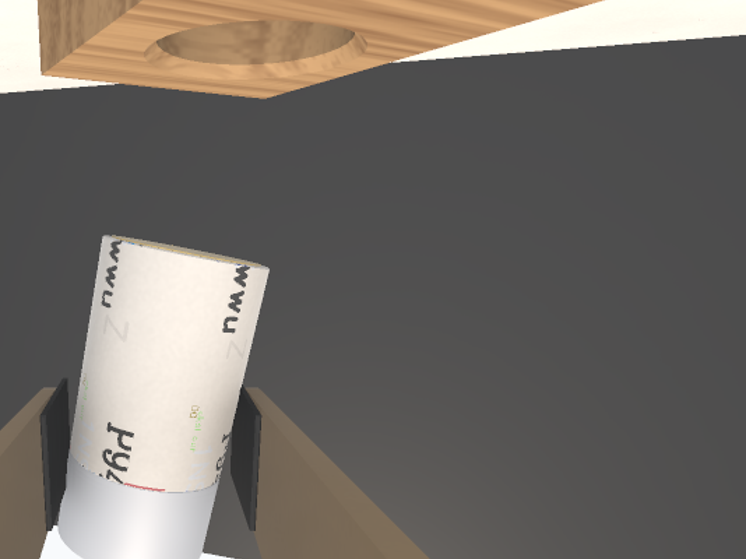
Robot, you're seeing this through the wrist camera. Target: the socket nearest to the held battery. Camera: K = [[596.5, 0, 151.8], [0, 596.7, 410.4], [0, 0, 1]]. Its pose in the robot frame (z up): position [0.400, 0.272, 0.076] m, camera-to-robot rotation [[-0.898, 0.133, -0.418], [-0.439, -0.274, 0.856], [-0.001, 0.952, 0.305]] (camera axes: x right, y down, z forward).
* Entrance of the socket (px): [252, 54]
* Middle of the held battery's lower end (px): [186, 250]
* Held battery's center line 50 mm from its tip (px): [130, 535]
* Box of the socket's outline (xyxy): [156, 25, 353, 76]
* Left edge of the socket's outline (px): [156, 57]
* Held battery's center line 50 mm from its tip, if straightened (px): [181, 538]
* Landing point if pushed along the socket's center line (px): [189, 59]

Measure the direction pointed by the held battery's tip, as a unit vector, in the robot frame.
[-0.17, -0.07, -0.98]

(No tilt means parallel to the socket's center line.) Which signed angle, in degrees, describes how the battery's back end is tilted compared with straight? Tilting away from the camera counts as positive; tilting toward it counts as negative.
-1.7°

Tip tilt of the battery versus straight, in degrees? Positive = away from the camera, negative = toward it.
+1.7°

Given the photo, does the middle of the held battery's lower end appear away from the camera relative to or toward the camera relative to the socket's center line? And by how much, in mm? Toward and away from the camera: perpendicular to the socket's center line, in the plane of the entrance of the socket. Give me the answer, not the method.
Away, 1.4 mm

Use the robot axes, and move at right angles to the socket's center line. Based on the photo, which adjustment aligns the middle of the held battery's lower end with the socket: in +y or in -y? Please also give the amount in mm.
-y, 5.8 mm

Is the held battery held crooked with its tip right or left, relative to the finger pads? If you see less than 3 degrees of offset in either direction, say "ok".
Right

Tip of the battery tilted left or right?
Right

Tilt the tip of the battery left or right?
Left

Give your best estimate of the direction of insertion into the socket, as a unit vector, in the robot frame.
[0.00, 0.00, -1.00]

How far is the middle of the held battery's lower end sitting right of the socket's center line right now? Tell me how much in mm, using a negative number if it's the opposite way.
-8.7

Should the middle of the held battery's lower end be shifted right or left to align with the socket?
Right

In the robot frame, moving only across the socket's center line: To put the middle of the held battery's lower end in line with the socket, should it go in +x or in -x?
-x

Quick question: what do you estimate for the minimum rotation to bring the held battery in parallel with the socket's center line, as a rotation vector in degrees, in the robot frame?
[4, -10, 0]
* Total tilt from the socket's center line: 10.6 degrees
